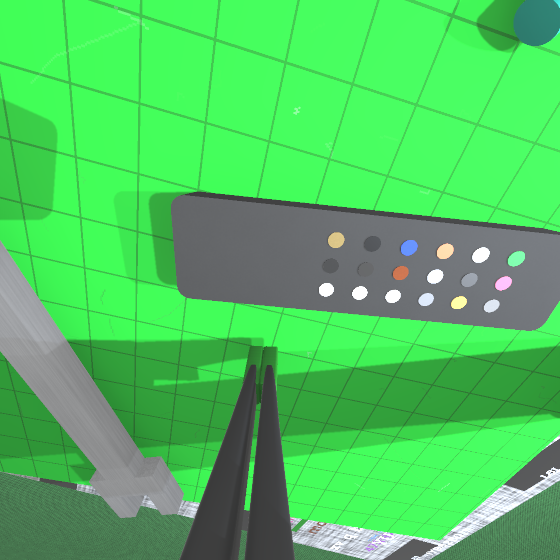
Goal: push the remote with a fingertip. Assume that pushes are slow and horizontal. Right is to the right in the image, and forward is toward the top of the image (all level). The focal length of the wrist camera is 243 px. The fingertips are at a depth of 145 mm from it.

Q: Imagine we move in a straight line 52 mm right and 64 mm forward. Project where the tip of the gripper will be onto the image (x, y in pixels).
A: (367, 253)

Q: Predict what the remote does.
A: It slides, and turns clockwise by about 5° (seen from above).
